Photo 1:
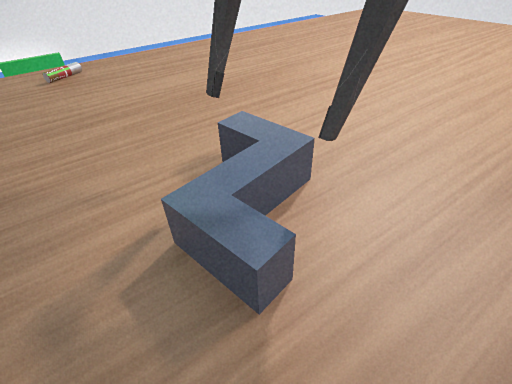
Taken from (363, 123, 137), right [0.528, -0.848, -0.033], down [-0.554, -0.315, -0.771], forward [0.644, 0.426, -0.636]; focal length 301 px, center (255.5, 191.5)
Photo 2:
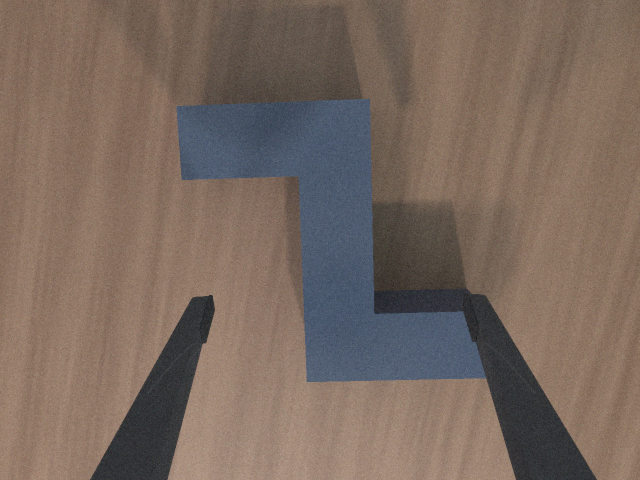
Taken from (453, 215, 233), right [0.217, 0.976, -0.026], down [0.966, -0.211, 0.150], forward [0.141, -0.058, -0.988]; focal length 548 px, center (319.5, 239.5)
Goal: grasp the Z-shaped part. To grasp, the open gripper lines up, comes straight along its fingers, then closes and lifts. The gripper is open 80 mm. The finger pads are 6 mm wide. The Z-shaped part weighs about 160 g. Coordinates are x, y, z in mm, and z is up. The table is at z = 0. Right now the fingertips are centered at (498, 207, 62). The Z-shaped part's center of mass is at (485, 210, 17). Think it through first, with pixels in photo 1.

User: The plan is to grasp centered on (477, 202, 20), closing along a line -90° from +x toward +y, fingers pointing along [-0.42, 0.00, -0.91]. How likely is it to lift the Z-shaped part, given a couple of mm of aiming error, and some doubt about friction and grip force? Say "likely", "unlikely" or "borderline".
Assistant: Open fingertips: (200, 175) and (313, 218)
Their height above the table: 20 mm
Way in: clear.
The fingers overlap it by 18 mm from their tips.
Width at the pads: 27 mm
Once gripped, the pads press on it about 5° from head-on.
Weight: about 160 g
Center of mass: (248, 187)
The pads can hold that.
Answer: likely
